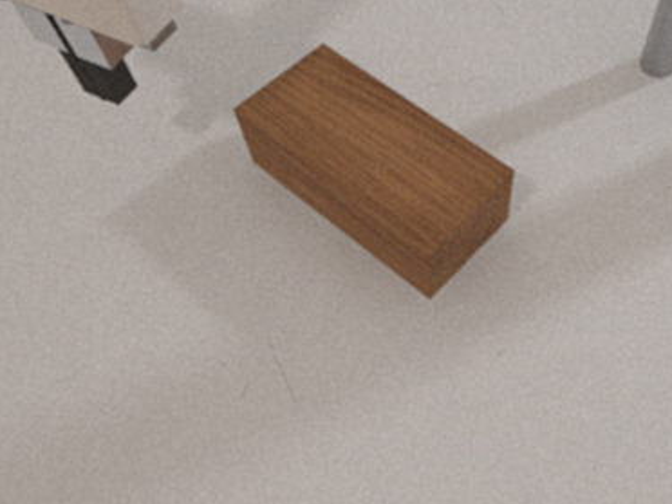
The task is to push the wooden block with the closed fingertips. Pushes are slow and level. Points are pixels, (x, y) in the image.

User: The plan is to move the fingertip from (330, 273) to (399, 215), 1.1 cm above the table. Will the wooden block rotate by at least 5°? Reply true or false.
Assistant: true
